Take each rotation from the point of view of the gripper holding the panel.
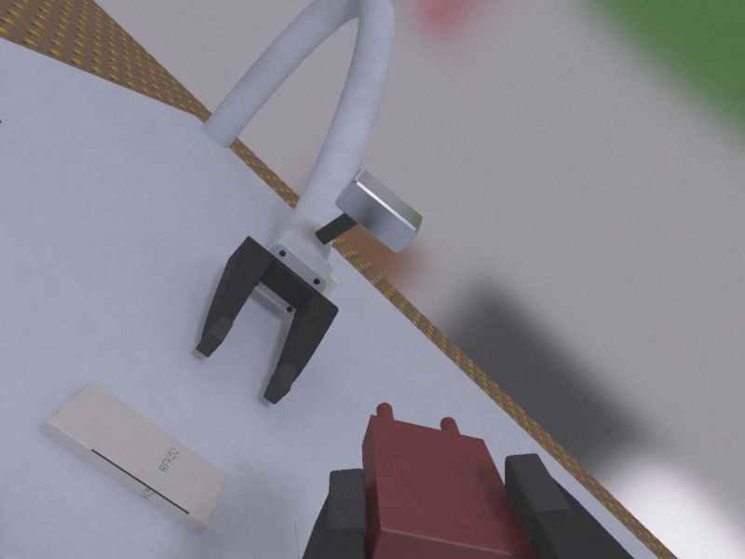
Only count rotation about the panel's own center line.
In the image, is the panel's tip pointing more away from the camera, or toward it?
away
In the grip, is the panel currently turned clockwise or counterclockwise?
clockwise
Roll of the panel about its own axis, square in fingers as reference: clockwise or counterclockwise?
clockwise
